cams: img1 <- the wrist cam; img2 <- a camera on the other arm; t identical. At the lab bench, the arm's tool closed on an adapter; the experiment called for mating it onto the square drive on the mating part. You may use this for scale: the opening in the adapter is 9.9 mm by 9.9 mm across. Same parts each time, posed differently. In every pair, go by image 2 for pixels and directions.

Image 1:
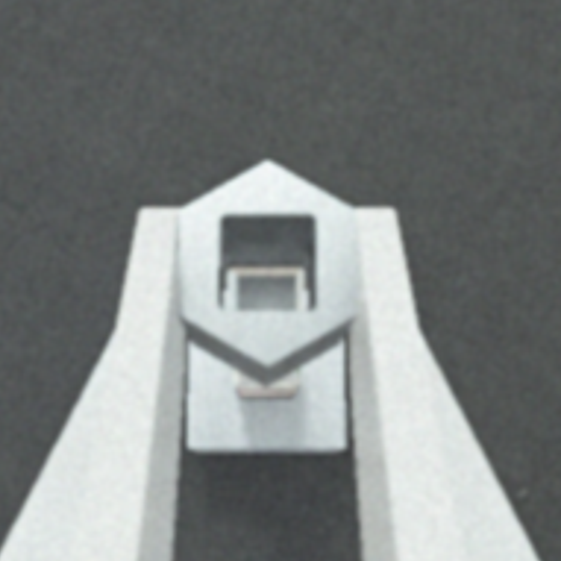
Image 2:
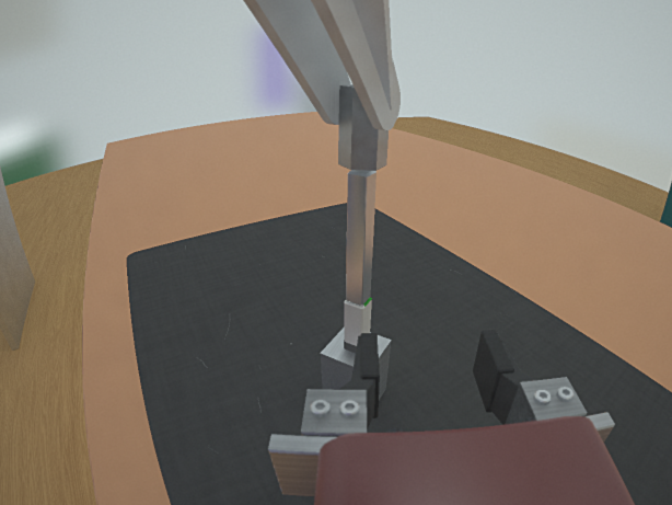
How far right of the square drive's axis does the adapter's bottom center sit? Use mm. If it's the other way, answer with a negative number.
0.0

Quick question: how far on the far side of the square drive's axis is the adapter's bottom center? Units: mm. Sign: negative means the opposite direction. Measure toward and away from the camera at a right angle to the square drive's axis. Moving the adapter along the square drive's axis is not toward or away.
0.0

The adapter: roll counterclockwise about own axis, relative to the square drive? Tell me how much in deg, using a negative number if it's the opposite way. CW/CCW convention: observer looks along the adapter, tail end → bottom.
0.0

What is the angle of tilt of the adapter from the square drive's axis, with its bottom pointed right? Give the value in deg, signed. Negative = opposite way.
-0.3

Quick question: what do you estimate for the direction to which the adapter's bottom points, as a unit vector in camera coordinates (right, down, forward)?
[-0.04, 0.87, 0.49]

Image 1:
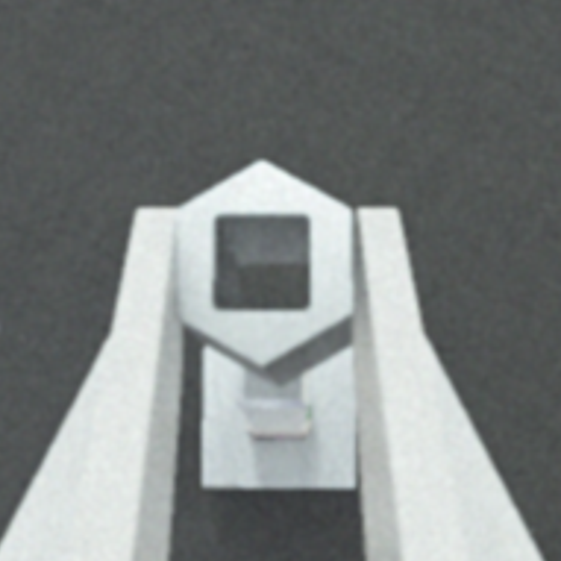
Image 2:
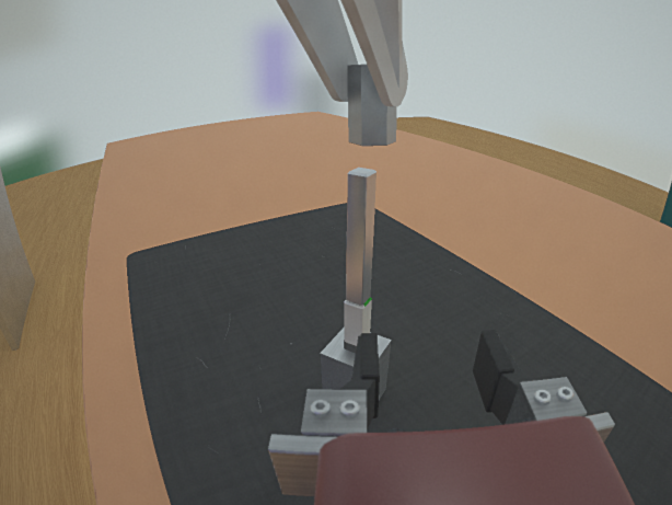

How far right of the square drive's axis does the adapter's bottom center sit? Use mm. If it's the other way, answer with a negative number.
3.9

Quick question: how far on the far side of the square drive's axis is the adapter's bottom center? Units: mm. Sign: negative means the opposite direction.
6.0

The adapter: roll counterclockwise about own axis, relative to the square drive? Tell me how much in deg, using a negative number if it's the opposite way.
0.7

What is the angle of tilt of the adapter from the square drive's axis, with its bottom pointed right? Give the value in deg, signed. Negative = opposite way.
2.3

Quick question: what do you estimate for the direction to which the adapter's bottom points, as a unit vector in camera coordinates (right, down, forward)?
[0.01, 0.88, 0.47]

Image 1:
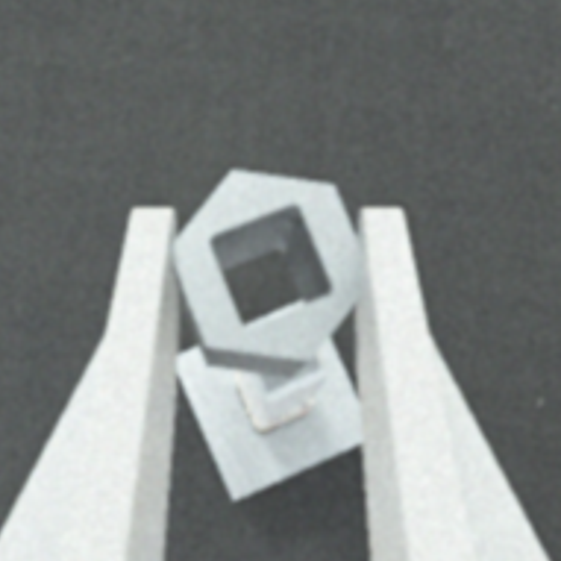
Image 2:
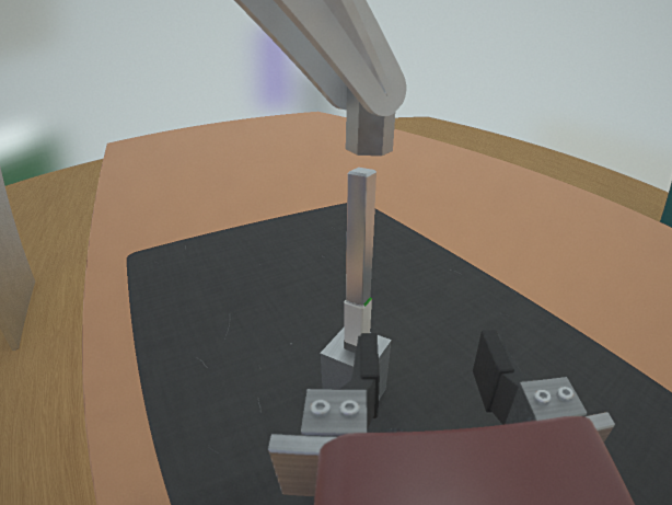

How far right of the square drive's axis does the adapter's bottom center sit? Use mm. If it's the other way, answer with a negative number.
2.6

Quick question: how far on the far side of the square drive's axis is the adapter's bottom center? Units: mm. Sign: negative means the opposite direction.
6.2

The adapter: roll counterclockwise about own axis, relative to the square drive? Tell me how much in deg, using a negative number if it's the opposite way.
-2.0

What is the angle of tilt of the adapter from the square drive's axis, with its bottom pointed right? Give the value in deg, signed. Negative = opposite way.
-0.5

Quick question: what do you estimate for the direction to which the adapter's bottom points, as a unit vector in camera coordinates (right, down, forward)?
[-0.04, 0.86, 0.52]

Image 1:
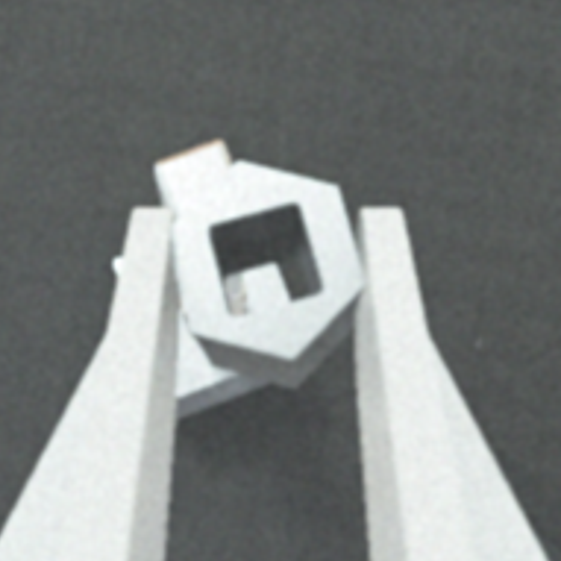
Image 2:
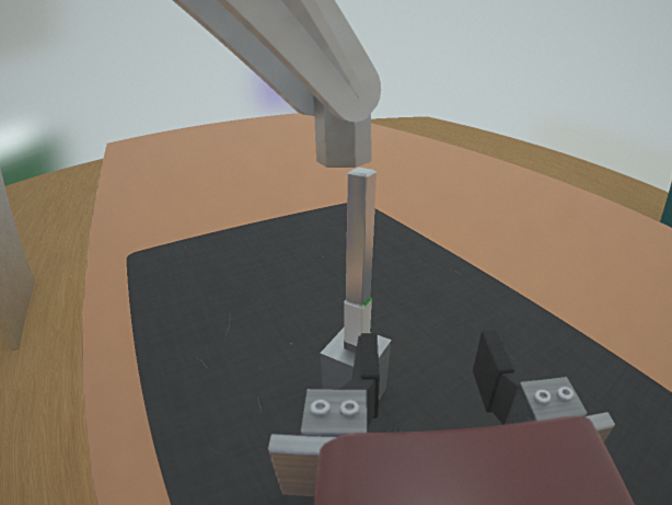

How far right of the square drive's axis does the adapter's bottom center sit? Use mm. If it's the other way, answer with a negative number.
-7.5

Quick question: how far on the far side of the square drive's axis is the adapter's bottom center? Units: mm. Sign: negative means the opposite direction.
-18.2

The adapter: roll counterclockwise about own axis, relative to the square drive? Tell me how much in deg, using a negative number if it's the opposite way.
-6.1

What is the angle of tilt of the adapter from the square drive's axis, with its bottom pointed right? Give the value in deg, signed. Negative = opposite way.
2.4

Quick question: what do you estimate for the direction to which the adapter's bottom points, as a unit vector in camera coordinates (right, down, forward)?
[0.01, 0.89, 0.46]

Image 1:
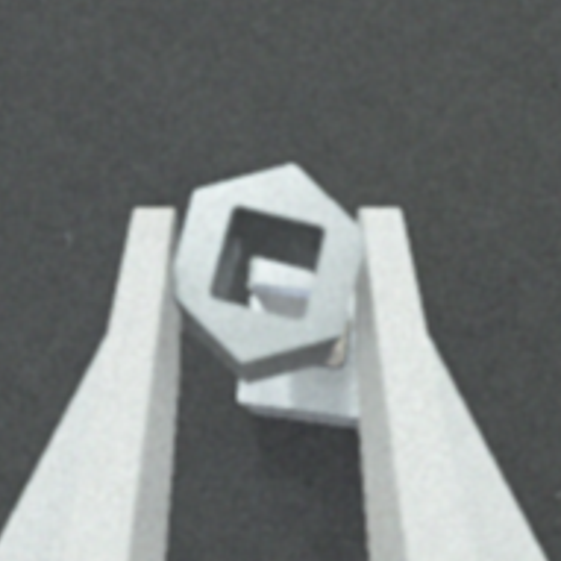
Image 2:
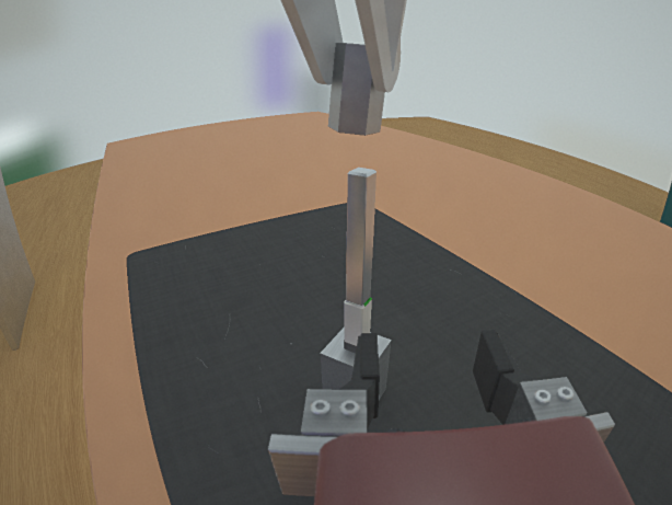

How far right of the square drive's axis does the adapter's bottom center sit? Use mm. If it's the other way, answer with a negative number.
-3.9

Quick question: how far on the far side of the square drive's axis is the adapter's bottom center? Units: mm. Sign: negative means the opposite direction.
-7.6

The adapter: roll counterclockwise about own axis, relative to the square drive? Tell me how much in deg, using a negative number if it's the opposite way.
-6.6

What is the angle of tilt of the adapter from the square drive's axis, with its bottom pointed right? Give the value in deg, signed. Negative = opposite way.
-4.1

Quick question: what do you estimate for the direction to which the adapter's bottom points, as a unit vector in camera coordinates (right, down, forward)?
[-0.10, 0.85, 0.51]

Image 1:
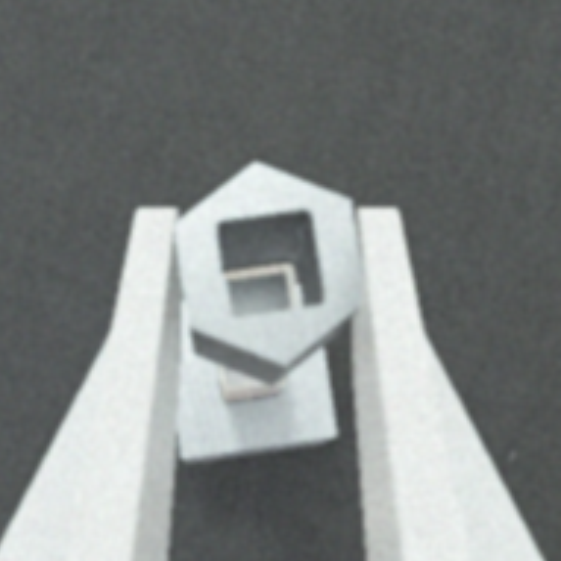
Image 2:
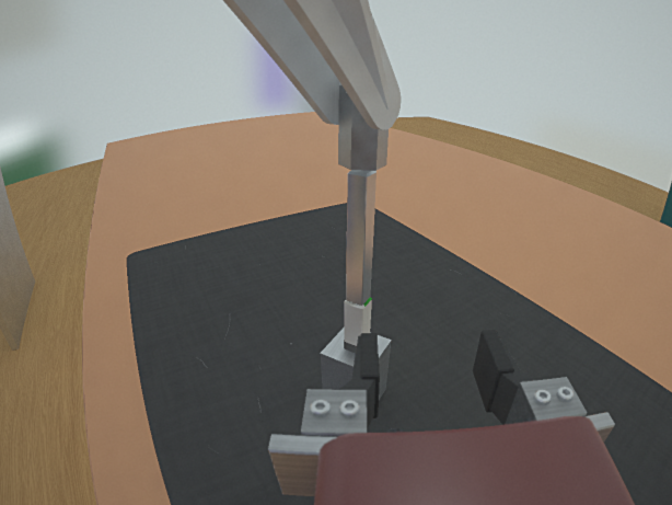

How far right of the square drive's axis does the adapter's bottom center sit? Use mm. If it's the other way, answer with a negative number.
0.0

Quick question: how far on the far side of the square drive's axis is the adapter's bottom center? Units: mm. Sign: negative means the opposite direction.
0.1

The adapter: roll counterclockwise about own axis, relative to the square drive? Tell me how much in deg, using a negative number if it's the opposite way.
0.0

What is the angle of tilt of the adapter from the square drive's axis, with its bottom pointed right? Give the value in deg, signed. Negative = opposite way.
-0.1

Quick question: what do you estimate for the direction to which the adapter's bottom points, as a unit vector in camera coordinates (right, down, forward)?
[-0.03, 0.87, 0.49]
